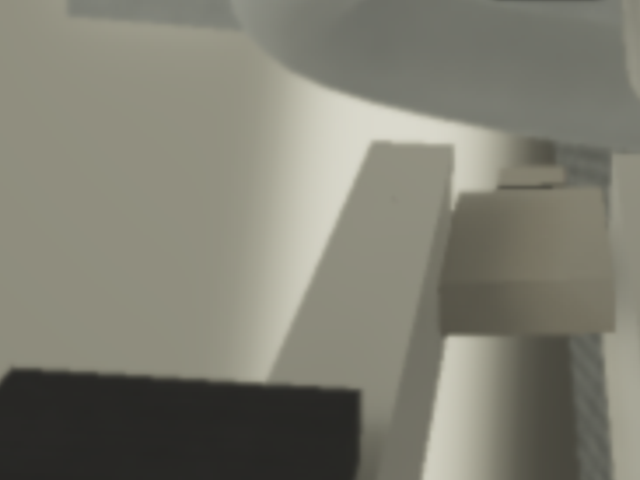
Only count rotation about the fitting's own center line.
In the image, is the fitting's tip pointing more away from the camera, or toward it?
Away
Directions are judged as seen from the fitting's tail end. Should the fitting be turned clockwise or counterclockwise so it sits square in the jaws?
Clockwise
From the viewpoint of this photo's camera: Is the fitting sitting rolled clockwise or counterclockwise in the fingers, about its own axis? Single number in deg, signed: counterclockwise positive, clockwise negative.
5
